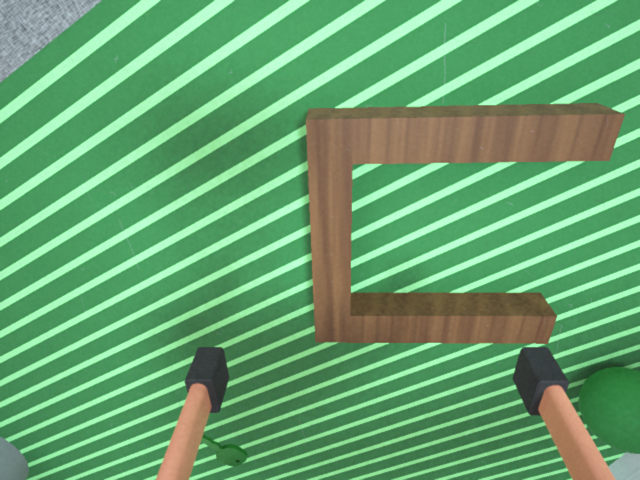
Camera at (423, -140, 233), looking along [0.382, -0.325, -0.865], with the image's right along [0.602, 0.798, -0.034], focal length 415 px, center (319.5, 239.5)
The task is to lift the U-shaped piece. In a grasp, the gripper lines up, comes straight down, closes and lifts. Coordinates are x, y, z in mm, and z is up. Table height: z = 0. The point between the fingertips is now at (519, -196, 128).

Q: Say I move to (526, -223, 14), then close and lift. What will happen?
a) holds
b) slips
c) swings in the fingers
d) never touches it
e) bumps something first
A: a

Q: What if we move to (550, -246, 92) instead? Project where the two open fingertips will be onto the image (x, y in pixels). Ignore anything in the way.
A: (213, 387) and (417, 388)

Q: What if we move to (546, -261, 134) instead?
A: (155, 476) and (398, 479)

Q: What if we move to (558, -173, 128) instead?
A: (343, 399) and (621, 401)

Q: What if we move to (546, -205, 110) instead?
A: (263, 376) and (504, 377)
